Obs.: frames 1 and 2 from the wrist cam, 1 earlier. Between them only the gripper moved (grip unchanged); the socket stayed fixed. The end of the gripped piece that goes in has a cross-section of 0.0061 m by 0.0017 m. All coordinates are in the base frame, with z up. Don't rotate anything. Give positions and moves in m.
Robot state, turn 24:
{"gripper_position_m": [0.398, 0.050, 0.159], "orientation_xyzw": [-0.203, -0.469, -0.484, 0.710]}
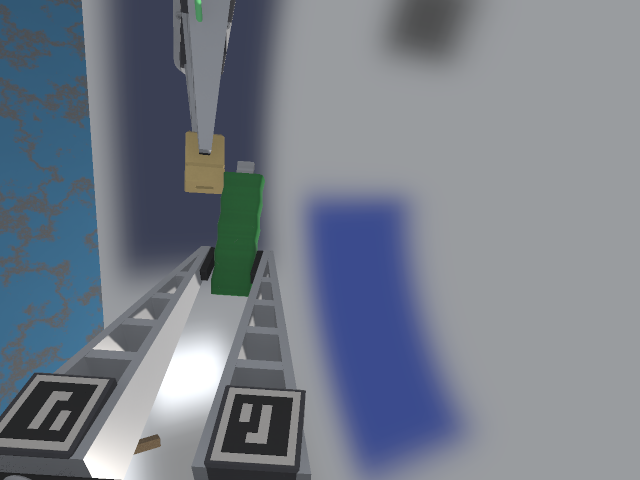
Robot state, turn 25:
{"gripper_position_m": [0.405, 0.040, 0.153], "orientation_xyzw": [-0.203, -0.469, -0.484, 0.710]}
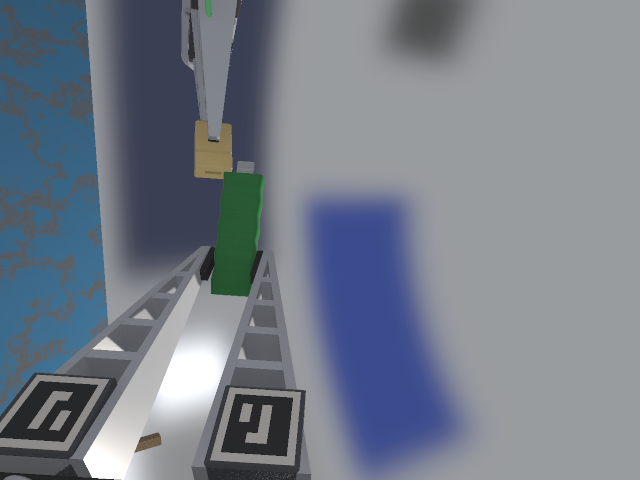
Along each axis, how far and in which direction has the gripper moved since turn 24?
[0.007, -0.010, -0.006]
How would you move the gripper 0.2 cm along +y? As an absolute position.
[0.405, 0.042, 0.153]
